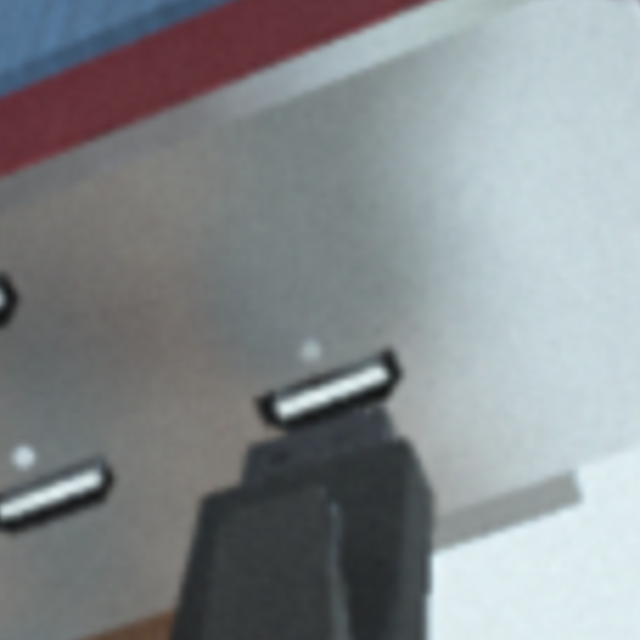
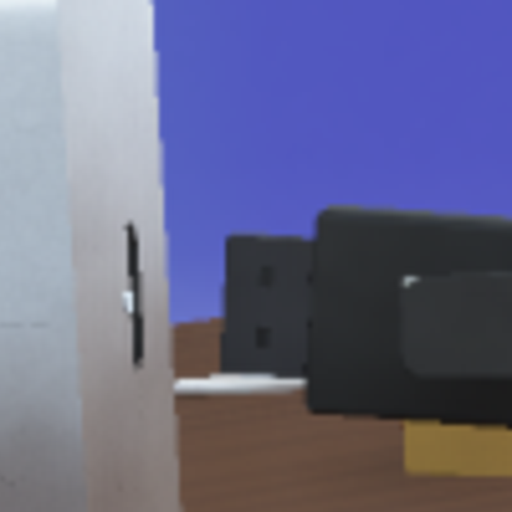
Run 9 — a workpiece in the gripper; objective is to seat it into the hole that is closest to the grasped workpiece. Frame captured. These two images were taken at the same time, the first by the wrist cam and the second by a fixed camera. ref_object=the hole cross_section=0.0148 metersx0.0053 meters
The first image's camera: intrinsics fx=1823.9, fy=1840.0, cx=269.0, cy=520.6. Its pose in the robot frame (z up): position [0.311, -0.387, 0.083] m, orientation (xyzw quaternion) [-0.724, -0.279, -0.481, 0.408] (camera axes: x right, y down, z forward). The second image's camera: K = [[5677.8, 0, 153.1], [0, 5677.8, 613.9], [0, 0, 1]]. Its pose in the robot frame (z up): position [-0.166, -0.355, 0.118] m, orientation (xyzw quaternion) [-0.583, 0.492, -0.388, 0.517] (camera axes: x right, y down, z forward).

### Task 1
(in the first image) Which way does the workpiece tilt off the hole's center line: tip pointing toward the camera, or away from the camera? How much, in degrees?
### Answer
2 degrees toward
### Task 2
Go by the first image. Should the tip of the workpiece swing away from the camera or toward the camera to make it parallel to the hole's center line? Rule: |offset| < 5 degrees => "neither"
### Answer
neither
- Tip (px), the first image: (324, 442)
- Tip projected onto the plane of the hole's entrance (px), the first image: (322, 395)
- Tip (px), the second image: (226, 301)
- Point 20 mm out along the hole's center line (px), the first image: (337, 503)
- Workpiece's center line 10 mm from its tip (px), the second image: (324, 308)
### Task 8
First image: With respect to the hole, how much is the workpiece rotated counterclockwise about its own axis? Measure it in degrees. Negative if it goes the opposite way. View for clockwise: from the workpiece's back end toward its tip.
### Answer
0
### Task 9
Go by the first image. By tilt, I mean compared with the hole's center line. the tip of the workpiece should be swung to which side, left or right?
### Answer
left
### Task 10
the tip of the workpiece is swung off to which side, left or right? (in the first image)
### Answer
right
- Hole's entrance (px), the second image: (135, 295)
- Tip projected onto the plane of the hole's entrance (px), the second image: (135, 304)
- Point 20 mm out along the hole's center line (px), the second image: (331, 288)
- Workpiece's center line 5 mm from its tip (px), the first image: (320, 472)
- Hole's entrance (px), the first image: (331, 395)
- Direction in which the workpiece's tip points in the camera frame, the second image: [-0.98, -0.08, 0.17]
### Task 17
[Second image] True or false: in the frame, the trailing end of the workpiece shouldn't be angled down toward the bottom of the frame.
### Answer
True
